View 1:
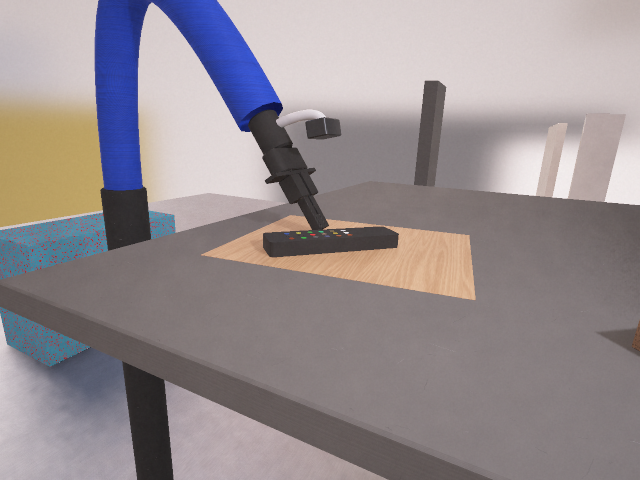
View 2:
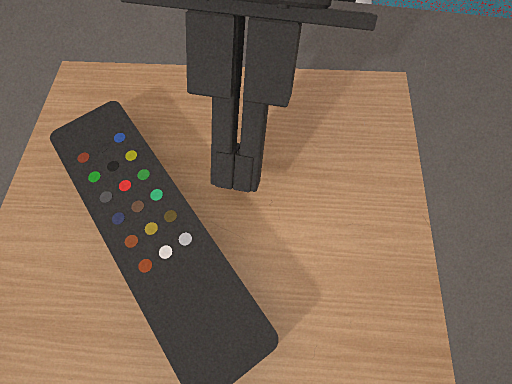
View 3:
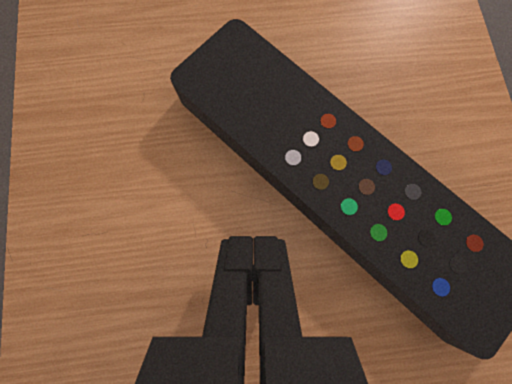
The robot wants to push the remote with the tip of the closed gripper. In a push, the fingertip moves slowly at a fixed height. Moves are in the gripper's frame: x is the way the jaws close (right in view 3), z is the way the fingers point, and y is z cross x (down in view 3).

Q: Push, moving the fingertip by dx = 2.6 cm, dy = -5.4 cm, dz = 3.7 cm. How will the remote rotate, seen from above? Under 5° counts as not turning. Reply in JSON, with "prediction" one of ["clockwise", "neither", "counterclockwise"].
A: {"prediction": "clockwise"}

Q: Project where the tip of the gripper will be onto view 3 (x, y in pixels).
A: (306, 116)

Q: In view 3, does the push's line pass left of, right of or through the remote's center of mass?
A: Left of it

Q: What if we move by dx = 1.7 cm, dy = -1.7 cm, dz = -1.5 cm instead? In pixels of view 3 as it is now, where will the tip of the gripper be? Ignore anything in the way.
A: (299, 239)
